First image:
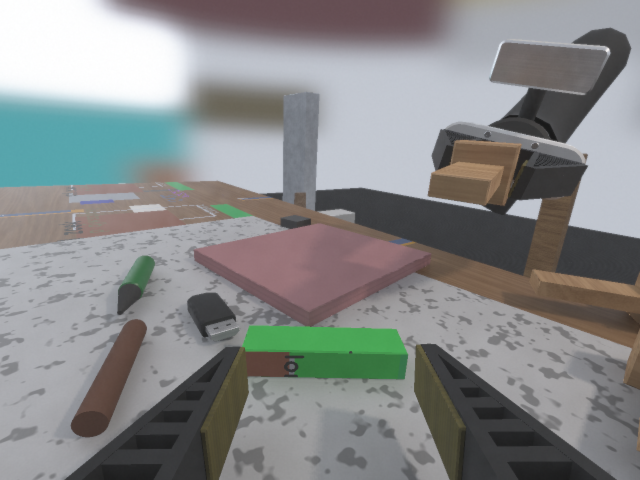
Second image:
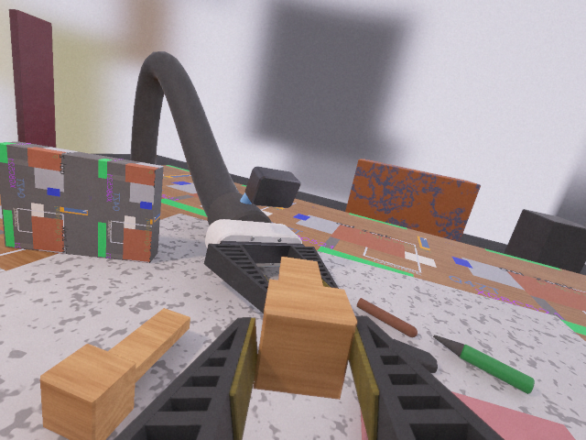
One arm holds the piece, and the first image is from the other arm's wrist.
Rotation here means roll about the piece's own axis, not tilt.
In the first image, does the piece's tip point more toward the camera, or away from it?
Toward

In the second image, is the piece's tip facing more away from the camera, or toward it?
Away

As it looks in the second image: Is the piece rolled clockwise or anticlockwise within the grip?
Clockwise
